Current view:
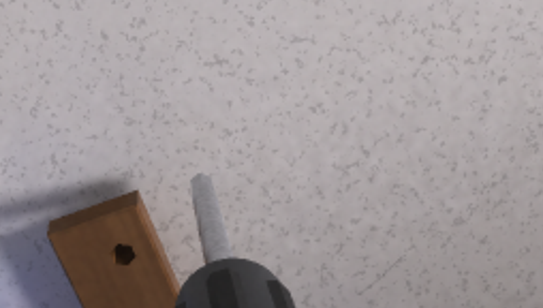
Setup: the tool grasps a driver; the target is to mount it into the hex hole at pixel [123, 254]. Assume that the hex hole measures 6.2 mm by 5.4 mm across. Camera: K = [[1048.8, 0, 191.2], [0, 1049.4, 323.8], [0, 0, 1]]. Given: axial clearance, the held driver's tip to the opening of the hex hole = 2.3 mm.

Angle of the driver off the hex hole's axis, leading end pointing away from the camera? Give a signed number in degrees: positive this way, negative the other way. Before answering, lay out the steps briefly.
If it were straight, the driver would be seen about 24° from end-on
It's seen about 17° from end-on
Its rear end leans 24 - 17 = 7° closer to the camera, so its leading end points farther from the camera
Answer: +7
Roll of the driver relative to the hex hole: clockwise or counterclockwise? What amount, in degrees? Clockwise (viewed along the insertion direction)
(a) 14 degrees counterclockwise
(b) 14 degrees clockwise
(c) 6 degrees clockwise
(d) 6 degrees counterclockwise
b
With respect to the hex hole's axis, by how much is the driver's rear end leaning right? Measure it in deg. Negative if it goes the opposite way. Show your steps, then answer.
Leading end at (200, 183)
50 mm back along its center line: (219, 259)
If it were straight, that would be at (212, 291)
The difference has a component of 6.7 px right
At about 5.4 px/mm, that's 6.7 / 5.4 = 1.2 mm
Its rear end leans asin(1.2 / 50) = 1° that way, so its leading end points left
Answer: +1
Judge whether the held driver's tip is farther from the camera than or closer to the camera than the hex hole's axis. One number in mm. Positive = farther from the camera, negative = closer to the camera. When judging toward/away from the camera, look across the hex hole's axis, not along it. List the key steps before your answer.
Leading end at (200, 183), hex hole at (123, 254)
Gap along the axis ≈ 2.3 mm
Pushed straight in, it lands at (200, 179)
Its miss has a component of 73.7 px closer to the camera
Scale that way ≈ 3.89 px/mm
Offset = 73.7 / 3.89 = 18.9 mm
Answer: -18.9
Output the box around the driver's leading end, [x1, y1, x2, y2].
[190, 172, 211, 194]
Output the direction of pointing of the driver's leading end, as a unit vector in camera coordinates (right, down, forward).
[-0.06, -0.40, 0.91]
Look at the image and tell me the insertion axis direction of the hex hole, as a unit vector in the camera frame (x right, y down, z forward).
[-0.03, -0.52, 0.86]
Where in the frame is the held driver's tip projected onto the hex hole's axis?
(122, 259)
